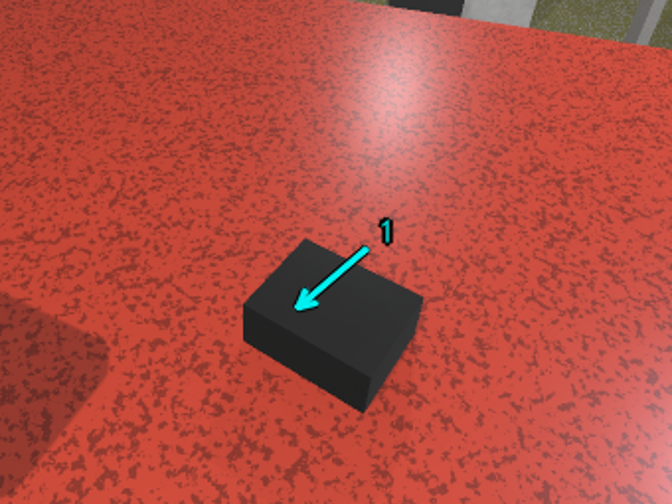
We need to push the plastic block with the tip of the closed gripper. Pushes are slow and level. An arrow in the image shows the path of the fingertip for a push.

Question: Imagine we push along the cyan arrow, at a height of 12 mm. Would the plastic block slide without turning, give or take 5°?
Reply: No.
